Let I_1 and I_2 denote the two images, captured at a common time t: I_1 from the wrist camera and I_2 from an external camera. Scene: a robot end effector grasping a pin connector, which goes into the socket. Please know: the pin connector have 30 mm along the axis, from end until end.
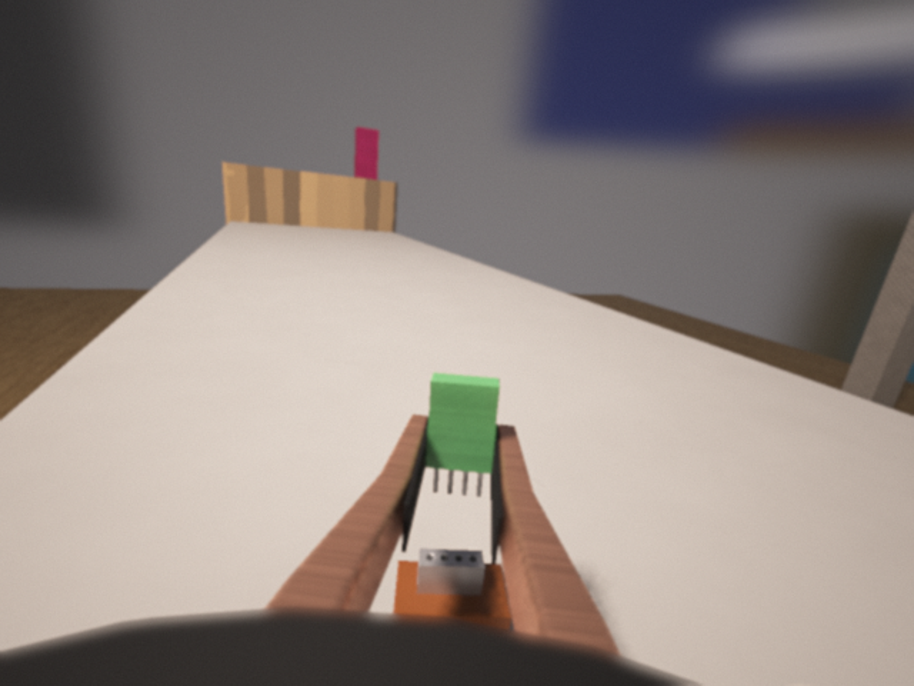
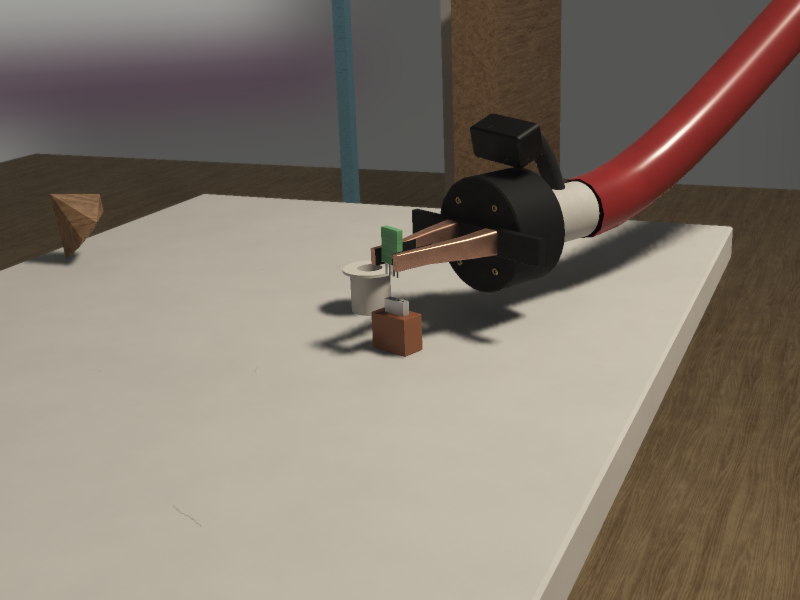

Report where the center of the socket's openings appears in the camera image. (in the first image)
(451, 557)
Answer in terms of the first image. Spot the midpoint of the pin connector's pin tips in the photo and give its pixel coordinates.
(456, 493)
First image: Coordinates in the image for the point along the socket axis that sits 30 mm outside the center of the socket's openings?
(463, 451)
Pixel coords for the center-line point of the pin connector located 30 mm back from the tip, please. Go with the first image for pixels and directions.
(465, 379)
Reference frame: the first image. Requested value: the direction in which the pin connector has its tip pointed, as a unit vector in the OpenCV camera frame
[-0.06, 0.94, 0.33]
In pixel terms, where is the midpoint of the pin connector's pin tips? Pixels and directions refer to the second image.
(391, 275)
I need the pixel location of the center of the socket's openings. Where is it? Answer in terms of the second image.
(396, 299)
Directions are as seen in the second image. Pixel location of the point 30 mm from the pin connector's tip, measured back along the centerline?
(391, 228)
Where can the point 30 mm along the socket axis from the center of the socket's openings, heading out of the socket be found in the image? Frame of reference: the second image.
(394, 253)
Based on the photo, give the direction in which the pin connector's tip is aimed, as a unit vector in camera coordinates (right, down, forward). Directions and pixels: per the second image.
[0.00, 0.95, 0.32]
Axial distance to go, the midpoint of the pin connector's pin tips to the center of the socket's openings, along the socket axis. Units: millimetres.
16.4 mm
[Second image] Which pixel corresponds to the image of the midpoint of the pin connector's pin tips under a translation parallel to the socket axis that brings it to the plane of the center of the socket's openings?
(393, 300)
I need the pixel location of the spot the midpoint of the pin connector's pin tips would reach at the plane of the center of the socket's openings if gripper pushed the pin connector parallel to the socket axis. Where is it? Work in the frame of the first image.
(450, 547)
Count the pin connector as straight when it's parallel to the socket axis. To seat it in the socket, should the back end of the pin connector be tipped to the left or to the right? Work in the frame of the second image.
left
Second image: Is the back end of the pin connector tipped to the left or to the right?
right
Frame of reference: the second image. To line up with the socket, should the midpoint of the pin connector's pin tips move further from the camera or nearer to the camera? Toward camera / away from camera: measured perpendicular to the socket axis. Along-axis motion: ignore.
further
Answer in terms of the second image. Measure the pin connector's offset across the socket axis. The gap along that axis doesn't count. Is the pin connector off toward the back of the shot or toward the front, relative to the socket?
Toward the front
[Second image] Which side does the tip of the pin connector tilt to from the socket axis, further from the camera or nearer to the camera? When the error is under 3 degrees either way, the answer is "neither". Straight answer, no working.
neither
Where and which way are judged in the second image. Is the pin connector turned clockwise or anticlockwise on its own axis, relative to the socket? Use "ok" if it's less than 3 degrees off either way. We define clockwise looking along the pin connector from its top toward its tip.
clockwise
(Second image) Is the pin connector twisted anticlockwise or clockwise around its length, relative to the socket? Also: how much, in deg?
clockwise, 7 degrees
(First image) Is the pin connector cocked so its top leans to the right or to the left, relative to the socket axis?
left
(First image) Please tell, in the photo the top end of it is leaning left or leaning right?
left
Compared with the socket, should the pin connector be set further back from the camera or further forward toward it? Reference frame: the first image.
Further forward
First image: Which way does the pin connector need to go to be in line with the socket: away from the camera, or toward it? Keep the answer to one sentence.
It needs to go toward the camera.
